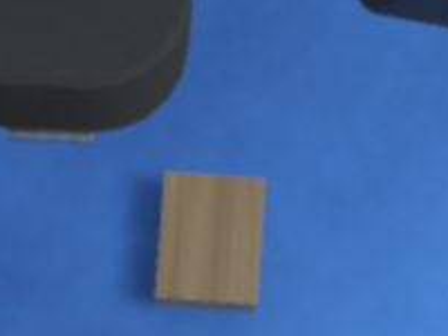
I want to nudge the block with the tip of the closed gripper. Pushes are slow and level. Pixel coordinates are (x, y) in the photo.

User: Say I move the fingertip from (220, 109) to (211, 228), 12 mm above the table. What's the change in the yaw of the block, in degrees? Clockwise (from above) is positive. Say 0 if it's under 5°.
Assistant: 0
